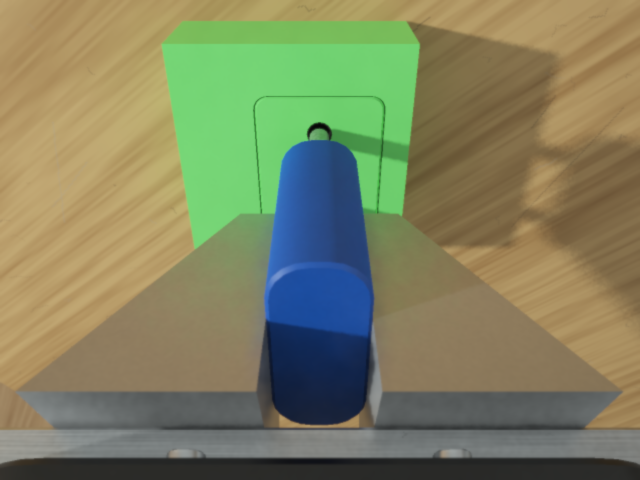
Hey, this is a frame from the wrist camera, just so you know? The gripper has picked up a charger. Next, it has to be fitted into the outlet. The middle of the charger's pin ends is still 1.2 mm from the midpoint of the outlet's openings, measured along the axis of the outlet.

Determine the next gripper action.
It's lined up and straight, so push it straight in.
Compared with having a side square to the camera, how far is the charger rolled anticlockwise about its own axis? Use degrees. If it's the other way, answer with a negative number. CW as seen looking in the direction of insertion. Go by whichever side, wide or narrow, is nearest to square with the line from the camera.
0
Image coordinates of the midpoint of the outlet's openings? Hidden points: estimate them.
[319, 171]
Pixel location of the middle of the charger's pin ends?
[319, 173]
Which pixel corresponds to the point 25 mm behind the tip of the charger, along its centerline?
[319, 233]
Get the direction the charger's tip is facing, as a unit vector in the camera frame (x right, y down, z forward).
[0.00, -0.57, 0.82]
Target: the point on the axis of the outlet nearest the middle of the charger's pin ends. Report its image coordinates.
[319, 173]
